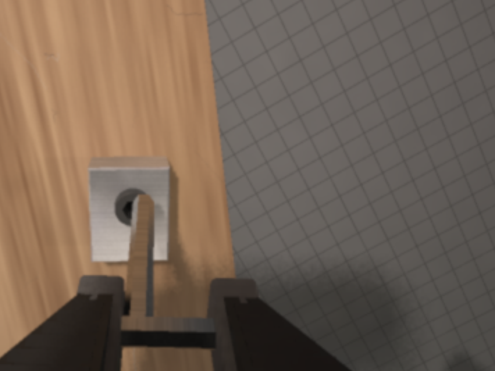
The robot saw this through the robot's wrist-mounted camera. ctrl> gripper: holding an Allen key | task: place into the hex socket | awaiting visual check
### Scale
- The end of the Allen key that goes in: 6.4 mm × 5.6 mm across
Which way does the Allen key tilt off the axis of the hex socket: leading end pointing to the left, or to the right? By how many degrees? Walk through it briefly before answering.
Leading end at [143, 201]
30 mm back along its center line: [140, 277]
If it were straight, that would be at [148, 250]
The difference has a component of 9.8 px to the left
At about 4.29 px/mm, that's 9.8 / 4.29 = 2.3 mm
Its rear end leans asin(2.3 / 30) = 4° that way, so its leading end points to the right
=> 4° right

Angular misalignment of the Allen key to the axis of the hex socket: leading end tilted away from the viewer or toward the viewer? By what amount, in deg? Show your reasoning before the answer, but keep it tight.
If it were straight, the Allen key would be seen about 22° from end-on
It's seen about 37° from end-on
Its rear end leans 37 - 22 = 15° away from the viewer, so its leading end points toward the viewer
=> 15° toward

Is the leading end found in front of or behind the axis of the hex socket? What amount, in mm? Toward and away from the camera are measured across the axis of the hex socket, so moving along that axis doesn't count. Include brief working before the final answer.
Leading end at [143, 201], hex socket at [132, 210]
Gap along the axis ≈ 7.2 mm
Pushed straight in, it lands at [143, 193]
Its miss has a component of 16.3 px toward the viewer
Scale that way ≈ 2.9 px/mm
Offset = 16.3 / 2.9 = 5.6 mm
=> 5.6 mm in front

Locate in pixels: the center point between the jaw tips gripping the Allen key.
[166, 297]
